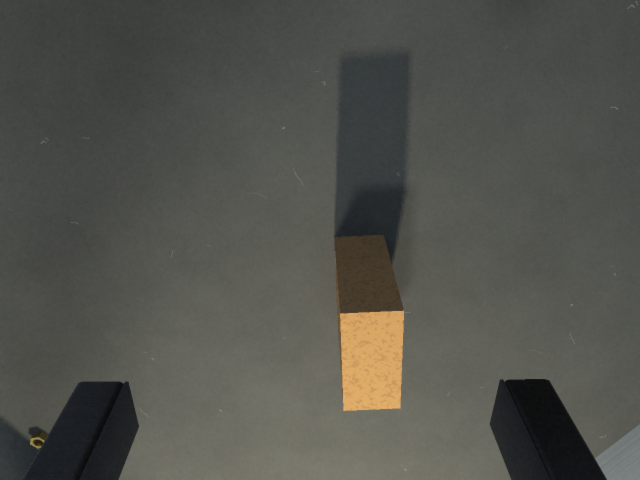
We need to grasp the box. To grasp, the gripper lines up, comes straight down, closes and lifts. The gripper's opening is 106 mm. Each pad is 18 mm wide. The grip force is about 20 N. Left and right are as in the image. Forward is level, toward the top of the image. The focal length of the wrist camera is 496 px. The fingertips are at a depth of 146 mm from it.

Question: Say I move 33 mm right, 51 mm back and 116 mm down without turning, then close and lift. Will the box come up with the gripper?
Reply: Yes

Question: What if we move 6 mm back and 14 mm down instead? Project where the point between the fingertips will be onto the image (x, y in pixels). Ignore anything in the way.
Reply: (315, 384)

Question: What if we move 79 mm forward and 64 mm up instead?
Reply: (312, 318)

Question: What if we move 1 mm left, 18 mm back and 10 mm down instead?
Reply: (313, 418)

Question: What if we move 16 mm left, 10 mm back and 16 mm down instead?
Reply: (266, 387)

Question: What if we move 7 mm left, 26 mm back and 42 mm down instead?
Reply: (297, 371)

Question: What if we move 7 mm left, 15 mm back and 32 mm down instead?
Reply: (296, 366)

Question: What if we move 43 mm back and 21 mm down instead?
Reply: (315, 444)
